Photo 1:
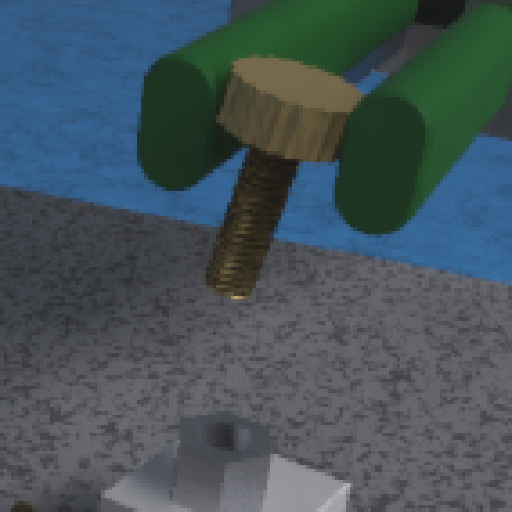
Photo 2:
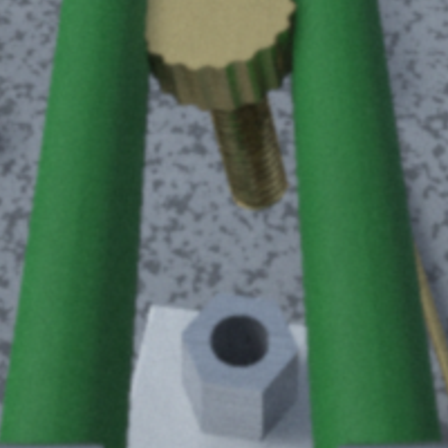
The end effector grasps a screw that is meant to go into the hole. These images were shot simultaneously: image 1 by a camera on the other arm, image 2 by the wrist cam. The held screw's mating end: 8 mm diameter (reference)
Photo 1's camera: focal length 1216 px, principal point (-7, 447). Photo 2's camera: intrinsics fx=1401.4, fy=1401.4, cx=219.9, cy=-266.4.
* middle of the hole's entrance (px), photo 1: (225, 435)
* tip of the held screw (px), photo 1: (227, 286)
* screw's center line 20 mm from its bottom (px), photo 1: (271, 162)
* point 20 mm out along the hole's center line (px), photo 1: (243, 324)
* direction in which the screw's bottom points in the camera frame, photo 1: [-0.20, 0.79, 0.58]
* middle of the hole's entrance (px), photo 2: (239, 340)
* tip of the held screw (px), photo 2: (259, 188)
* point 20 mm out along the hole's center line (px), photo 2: (240, 244)
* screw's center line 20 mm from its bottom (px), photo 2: (232, 79)
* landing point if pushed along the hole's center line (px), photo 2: (256, 320)
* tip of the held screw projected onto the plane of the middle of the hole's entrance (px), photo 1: (204, 440)
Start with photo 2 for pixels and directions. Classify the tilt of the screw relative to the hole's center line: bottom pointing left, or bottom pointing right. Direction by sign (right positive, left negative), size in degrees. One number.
10
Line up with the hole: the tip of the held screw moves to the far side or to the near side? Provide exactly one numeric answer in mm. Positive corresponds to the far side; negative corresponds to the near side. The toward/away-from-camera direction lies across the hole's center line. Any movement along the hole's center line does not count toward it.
-3.4
